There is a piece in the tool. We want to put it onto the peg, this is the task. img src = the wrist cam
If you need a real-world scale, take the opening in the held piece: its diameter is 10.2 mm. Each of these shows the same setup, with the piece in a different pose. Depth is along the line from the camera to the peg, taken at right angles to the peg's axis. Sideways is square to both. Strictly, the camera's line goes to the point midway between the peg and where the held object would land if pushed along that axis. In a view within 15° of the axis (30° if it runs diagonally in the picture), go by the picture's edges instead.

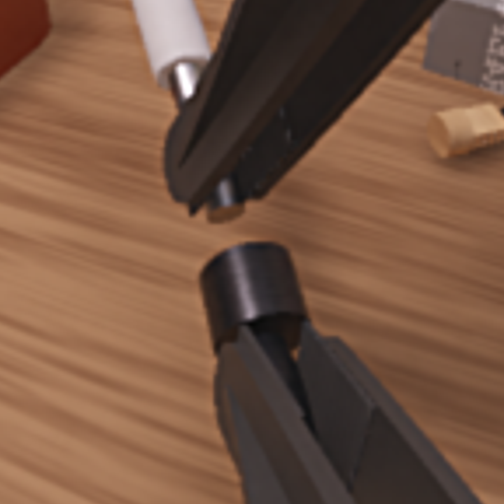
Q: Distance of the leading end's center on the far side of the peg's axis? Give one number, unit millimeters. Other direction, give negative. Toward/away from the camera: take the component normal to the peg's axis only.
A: -2.3
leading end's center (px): [245, 269]

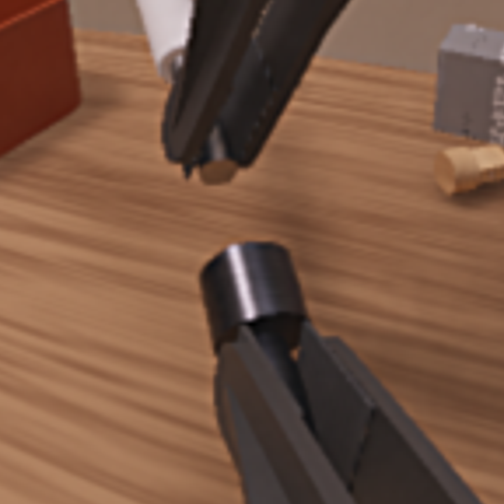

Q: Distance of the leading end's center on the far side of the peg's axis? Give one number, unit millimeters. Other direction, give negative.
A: 0.0
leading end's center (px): [245, 269]

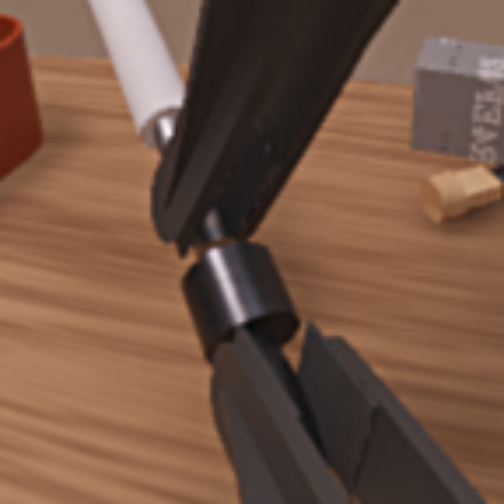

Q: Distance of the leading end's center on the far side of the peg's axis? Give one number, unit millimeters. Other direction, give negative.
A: -3.6
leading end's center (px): [226, 271]

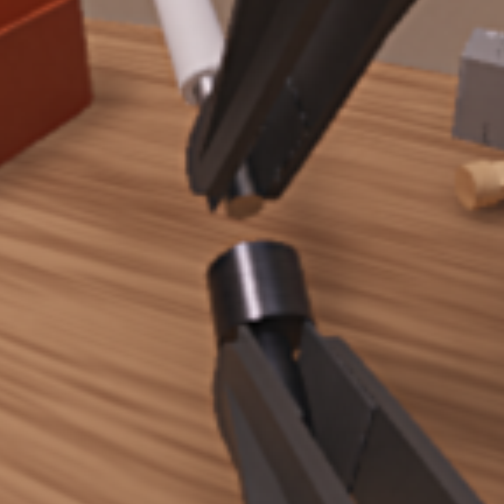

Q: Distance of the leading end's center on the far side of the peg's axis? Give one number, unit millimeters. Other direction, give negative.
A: -2.1
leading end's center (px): [253, 268]

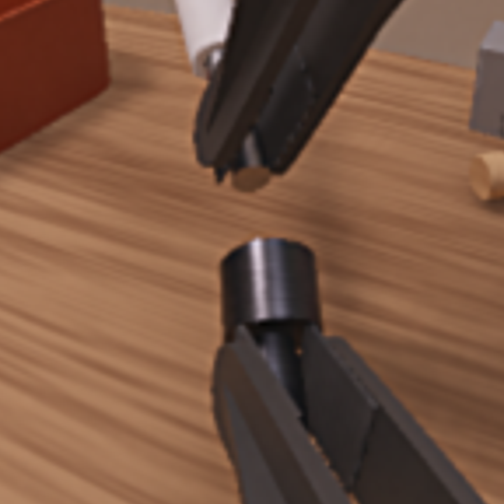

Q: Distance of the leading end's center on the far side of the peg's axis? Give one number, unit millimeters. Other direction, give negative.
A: +1.5
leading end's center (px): [267, 262]

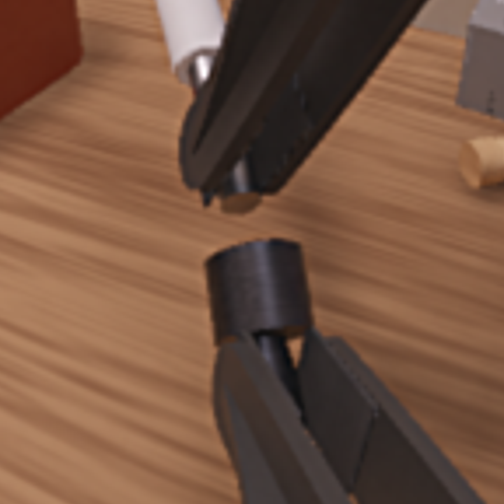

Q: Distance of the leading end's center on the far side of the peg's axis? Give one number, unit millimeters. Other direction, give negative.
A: 0.0
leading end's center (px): [253, 255]

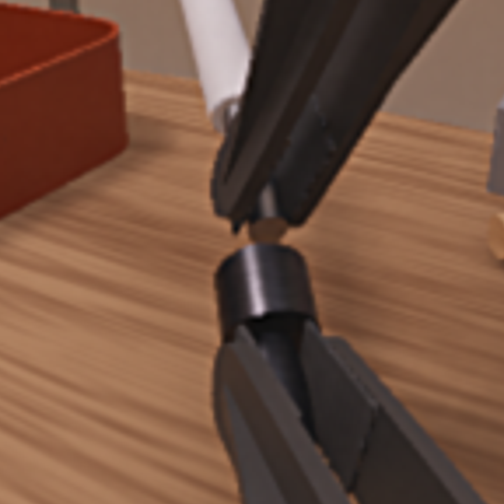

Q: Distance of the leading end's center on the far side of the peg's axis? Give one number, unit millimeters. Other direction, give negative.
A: +1.0
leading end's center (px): [260, 273]
